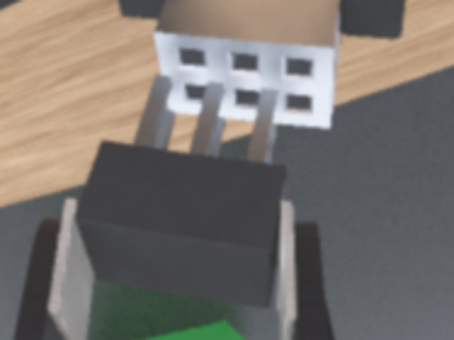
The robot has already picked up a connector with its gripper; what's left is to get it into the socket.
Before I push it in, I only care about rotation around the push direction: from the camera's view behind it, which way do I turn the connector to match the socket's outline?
Counterclockwise
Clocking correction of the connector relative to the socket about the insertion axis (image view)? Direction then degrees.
CCW 3 deg
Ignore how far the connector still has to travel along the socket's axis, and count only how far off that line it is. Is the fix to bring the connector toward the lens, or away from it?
Toward the lens, 4 mm.
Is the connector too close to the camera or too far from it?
Too far
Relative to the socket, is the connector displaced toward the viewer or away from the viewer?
Away from the viewer
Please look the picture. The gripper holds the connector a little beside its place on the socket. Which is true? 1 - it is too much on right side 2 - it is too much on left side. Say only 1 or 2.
2
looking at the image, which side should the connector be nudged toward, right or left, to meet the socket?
right
